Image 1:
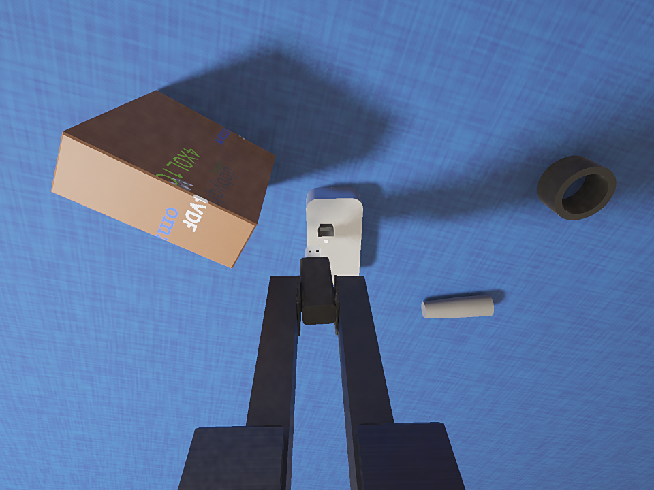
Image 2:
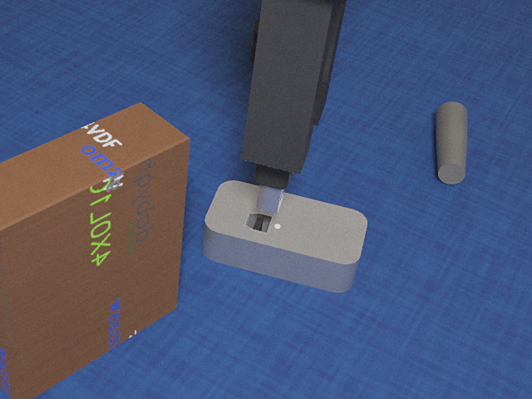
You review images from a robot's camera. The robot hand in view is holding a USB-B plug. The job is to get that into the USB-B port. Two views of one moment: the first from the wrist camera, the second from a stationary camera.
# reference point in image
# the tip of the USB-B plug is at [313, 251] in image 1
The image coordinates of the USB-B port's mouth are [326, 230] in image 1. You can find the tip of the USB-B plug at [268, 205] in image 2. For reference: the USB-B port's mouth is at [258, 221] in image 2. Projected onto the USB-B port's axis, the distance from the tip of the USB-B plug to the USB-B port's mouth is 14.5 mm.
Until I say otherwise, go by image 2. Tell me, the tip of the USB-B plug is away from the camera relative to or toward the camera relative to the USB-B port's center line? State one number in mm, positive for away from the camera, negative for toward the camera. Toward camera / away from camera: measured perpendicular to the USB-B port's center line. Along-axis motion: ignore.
-7.2
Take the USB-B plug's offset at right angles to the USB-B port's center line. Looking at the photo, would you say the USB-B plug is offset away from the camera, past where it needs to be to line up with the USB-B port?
No
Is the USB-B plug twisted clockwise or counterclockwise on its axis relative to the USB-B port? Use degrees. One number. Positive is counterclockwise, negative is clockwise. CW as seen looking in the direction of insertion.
-0.9
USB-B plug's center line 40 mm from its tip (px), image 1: [318, 308]
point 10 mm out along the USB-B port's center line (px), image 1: [326, 240]
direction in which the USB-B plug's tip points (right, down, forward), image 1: [-0.08, -0.55, 0.83]
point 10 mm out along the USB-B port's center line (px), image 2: [261, 200]
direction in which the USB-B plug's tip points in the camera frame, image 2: [-0.13, 0.78, 0.62]
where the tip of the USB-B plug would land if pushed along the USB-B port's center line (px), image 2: [263, 237]
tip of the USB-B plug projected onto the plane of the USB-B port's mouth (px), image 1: [313, 235]
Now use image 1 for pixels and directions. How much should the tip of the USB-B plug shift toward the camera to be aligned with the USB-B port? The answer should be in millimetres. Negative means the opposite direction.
3.3
